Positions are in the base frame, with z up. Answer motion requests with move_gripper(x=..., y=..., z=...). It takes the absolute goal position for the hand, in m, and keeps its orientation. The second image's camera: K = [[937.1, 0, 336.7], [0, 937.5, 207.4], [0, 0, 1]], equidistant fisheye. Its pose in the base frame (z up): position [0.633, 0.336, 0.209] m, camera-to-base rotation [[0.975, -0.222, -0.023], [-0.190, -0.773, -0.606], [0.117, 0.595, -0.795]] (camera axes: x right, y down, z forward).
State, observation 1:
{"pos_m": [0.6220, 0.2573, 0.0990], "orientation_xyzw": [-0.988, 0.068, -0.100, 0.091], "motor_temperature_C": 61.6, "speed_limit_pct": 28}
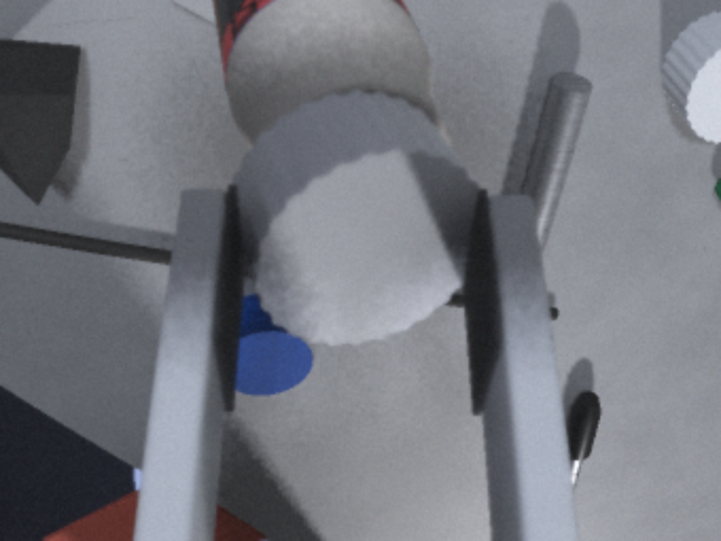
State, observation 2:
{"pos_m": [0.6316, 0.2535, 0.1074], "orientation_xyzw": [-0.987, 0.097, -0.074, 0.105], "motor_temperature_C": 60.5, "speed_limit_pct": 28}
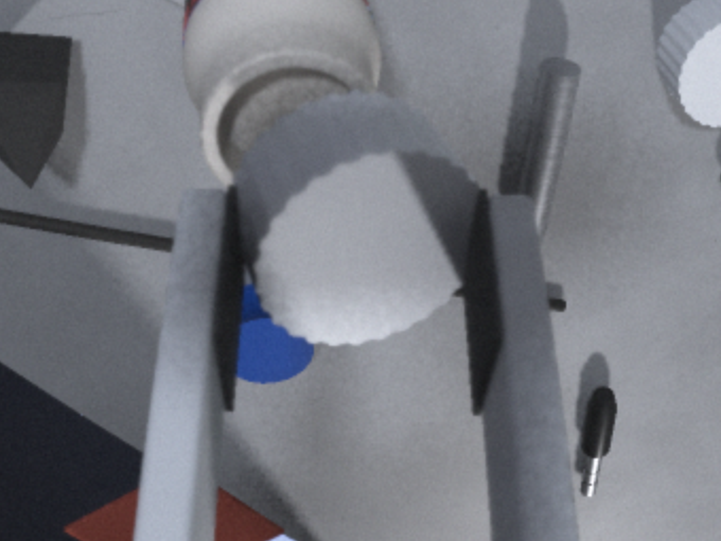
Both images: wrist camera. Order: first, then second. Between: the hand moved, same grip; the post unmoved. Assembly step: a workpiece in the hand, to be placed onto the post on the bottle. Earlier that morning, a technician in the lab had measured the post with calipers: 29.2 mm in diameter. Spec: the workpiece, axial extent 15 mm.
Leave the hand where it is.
move_gripper(x=0.6316, y=0.2535, z=0.1074)
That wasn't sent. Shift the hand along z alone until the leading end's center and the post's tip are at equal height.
move_gripper(x=0.6316, y=0.2535, z=0.0956)
